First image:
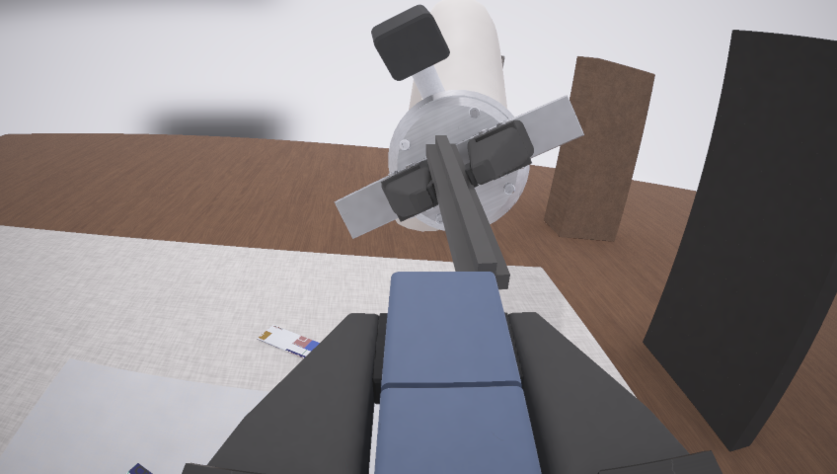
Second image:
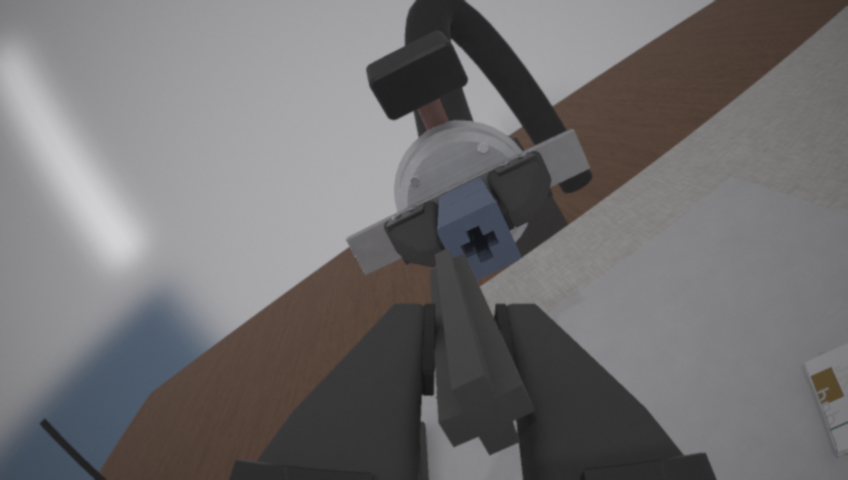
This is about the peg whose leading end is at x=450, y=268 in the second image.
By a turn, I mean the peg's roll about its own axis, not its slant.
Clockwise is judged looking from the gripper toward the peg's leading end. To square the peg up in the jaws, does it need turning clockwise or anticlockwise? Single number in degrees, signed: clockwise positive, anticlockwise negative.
27
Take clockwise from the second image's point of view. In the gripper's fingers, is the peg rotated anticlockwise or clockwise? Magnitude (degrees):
anticlockwise, 27°
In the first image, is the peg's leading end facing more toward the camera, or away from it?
toward
